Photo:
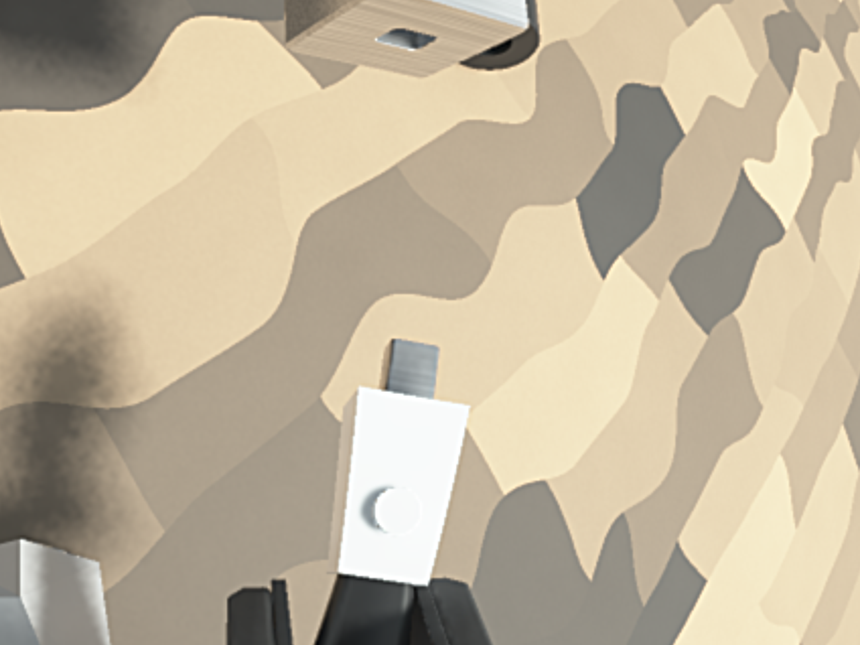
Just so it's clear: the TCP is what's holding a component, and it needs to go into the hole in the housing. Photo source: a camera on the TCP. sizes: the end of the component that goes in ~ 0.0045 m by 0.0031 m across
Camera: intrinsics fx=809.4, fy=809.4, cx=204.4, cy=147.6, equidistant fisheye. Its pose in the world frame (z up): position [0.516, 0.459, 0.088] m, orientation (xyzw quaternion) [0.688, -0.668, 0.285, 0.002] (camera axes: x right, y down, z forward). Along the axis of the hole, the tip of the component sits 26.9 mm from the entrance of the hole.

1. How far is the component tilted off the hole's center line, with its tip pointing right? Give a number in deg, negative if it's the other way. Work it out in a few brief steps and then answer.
Tip at (412, 347)
20 mm back along its center line: (376, 573)
If it were straight, that would be at (411, 568)
The difference has a component of 32.2 px left
At about 11.83 px/mm, that's 32.2 / 11.83 = 2.7 mm
Its rear end leans asin(2.7 / 20) = 8° that way, so its tip points right
So: 8

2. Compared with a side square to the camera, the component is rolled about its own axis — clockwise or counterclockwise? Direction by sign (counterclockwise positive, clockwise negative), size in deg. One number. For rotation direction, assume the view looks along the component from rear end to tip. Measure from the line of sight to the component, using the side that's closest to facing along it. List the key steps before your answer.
Across its tip, its midline runs from (387, 342) to (436, 351)
Square to the camera, that would run from (386, 344) to (437, 349)
So it's rolled about 12° clockwise
So: -12

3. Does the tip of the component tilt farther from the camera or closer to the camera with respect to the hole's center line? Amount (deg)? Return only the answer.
19° farther

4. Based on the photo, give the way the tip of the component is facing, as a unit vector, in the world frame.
[0.95, -0.31, -0.03]

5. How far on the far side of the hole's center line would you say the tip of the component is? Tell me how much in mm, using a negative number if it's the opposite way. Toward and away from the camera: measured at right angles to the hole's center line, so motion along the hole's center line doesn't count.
4.3

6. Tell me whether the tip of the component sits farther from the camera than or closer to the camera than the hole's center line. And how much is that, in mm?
4.3 mm farther

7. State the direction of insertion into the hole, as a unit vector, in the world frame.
[0.99, 0.00, 0.15]

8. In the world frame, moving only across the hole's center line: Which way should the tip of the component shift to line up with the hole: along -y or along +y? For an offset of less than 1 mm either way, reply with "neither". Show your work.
Move right ≈ 0.9 mm, along [-0.09, -0.78, 0.61]
Move farther from the camera ≈ -4.3 mm, along [0.12, -0.62, -0.78]
y: 0.9 × -0.78 + -4.3 × -0.62 = 2.0 mm
So: +y

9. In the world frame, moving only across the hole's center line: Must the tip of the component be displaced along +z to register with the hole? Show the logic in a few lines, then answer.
Move right ≈ 0.9 mm, along [-0.09, -0.78, 0.61]
Move farther from the camera ≈ -4.3 mm, along [0.12, -0.62, -0.78]
z: 0.9 × 0.61 + -4.3 × -0.78 = 3.9 mm
So: Yes

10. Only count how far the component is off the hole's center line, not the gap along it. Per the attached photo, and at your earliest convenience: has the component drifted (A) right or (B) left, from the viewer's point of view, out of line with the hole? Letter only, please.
B

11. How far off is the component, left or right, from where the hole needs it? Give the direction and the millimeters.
0.9 mm left

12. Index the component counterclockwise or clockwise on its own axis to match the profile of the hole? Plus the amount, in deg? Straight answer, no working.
26° clockwise

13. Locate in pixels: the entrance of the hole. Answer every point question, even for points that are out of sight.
(407, 39)

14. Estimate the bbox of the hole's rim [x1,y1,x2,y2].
[373, 27, 440, 50]

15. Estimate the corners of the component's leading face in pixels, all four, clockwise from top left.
(391, 336), (441, 346), (431, 356), (383, 347)

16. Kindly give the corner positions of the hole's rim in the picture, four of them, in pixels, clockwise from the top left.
(373, 40), (397, 27), (440, 38), (415, 50)

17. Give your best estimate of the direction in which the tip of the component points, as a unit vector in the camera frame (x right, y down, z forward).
[0.22, -0.83, 0.51]

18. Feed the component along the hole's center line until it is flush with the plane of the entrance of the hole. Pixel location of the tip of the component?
(398, 57)

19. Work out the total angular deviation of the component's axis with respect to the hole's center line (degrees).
21
